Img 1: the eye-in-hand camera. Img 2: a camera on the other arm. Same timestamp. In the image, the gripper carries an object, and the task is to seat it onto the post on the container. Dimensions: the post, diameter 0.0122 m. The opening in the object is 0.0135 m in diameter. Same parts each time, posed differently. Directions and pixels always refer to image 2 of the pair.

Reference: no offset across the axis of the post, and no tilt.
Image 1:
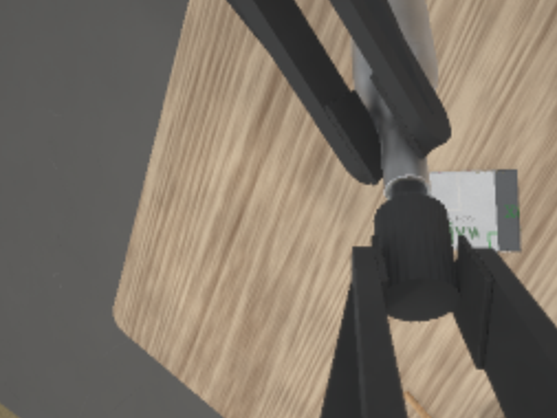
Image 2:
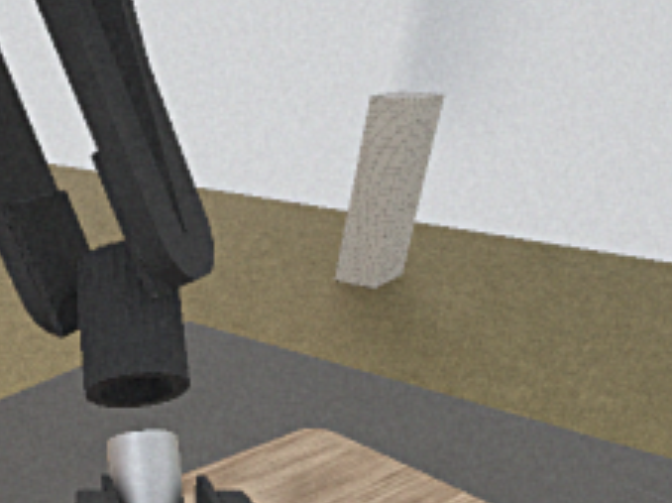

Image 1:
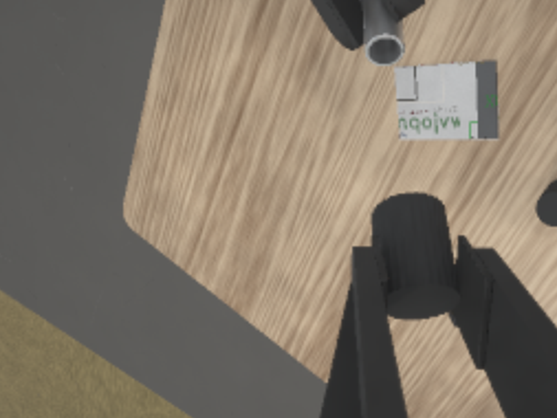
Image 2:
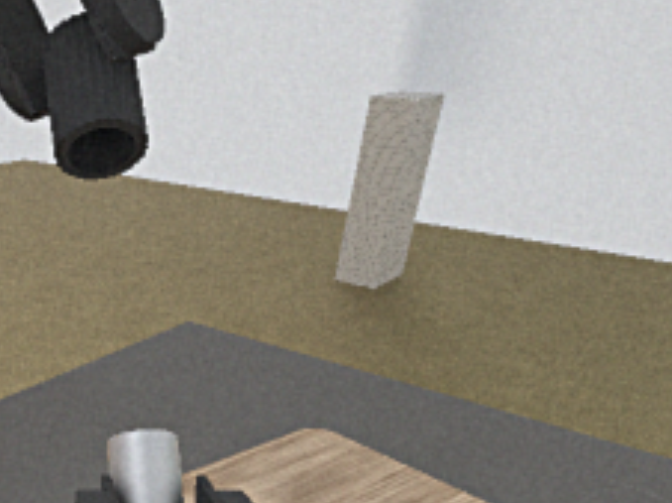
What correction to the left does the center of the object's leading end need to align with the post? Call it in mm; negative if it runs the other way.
-2.5
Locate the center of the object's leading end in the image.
(101, 151)
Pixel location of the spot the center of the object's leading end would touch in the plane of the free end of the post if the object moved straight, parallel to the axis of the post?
(127, 443)

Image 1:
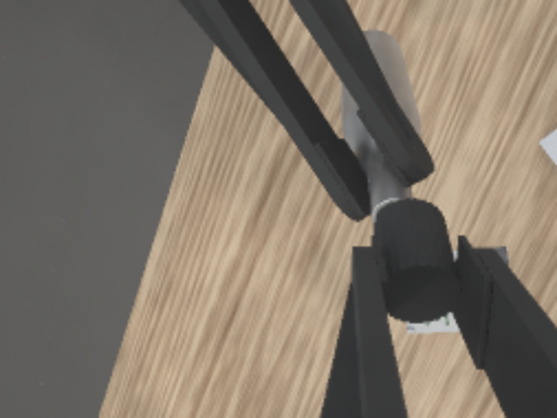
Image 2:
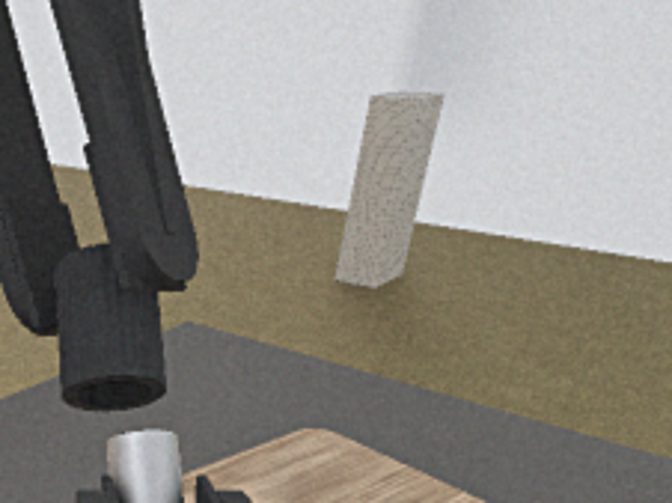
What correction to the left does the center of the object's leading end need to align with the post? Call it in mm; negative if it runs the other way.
-4.1
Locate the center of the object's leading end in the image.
(113, 394)
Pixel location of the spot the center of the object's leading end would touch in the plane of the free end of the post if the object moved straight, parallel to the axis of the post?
(117, 440)

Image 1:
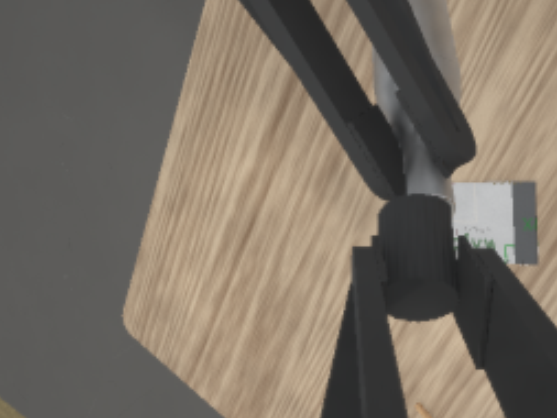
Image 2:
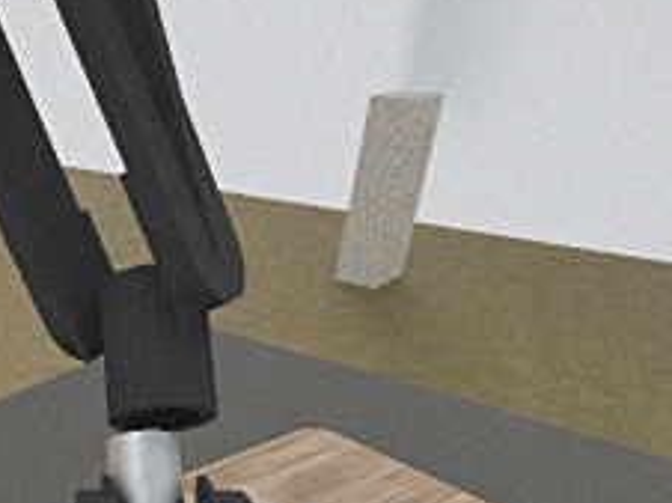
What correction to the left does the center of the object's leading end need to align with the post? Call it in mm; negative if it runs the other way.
3.8
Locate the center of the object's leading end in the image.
(162, 419)
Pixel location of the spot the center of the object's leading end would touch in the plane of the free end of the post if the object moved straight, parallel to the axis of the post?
(163, 433)

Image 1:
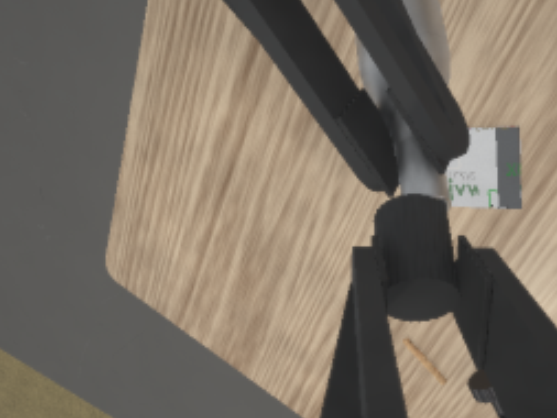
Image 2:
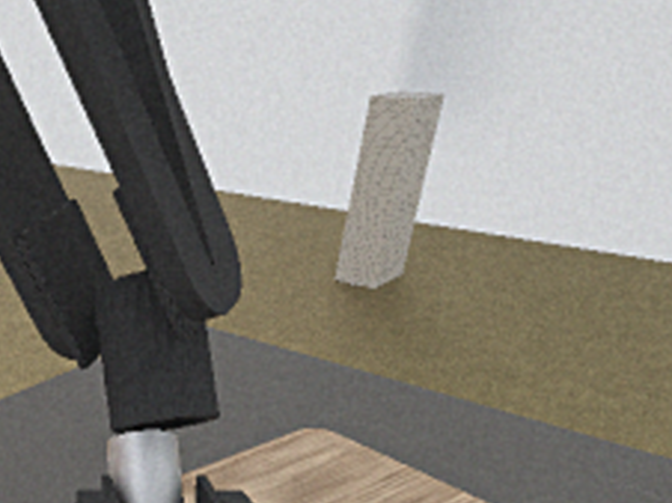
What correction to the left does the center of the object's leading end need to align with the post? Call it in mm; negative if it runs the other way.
4.3
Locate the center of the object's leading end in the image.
(165, 424)
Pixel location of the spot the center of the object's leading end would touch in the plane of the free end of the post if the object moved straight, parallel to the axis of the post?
(166, 434)
